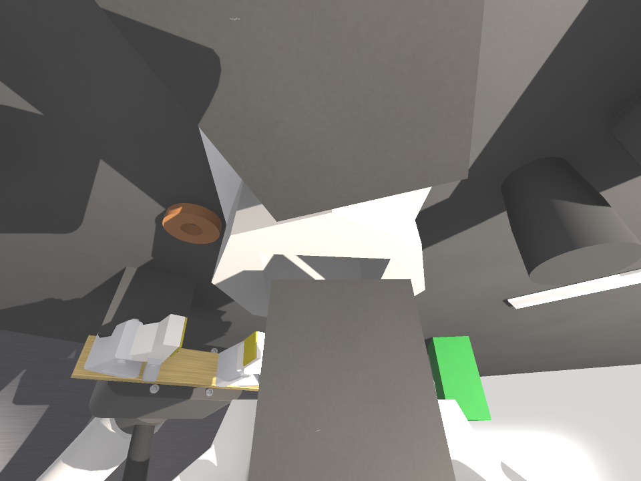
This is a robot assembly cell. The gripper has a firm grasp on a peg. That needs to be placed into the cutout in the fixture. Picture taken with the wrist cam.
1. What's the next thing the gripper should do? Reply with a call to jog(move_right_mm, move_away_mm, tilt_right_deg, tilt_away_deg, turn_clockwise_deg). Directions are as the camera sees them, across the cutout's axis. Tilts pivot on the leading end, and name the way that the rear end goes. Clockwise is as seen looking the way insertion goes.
jog(-5.7, 0.5, 0, 0, 4)
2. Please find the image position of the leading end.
[337, 308]
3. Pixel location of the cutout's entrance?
[321, 287]
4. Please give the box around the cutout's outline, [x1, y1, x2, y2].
[260, 253, 390, 311]
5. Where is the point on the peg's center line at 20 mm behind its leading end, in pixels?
[340, 370]
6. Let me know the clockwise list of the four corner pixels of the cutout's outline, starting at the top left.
[260, 253], [390, 258], [364, 311], [269, 309]
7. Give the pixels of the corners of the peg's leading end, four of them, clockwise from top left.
[271, 279], [410, 279], [385, 329], [285, 329]
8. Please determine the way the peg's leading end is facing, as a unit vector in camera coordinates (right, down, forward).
[0.00, -0.79, 0.61]
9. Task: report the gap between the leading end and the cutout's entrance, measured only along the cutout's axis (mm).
8.6 mm
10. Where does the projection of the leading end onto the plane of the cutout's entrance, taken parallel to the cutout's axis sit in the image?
[336, 286]
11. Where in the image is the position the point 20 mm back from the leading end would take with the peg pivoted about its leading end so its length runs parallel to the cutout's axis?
[340, 370]
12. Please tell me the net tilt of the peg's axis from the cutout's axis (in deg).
0°
